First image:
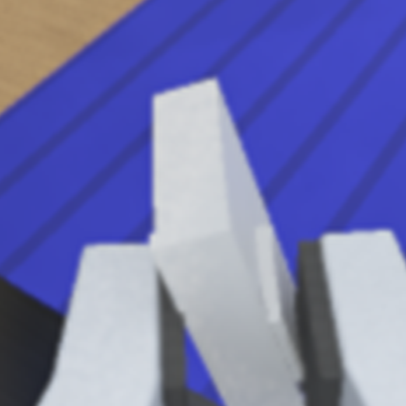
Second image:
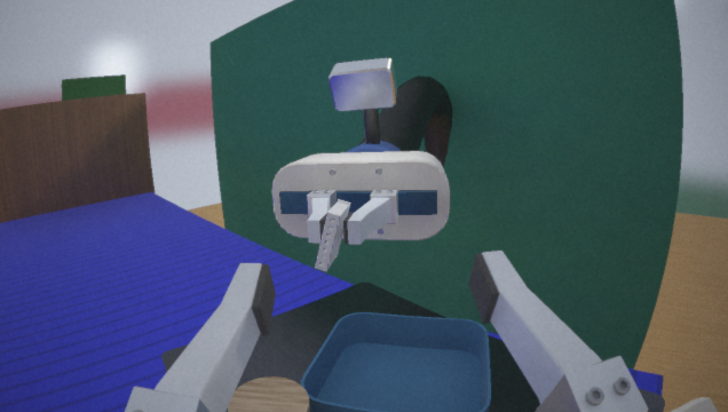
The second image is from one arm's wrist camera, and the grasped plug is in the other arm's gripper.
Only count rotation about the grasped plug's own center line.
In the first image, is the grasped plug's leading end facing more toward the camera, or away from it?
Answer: Away

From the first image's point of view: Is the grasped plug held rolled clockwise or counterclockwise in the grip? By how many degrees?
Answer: Counterclockwise, 17°
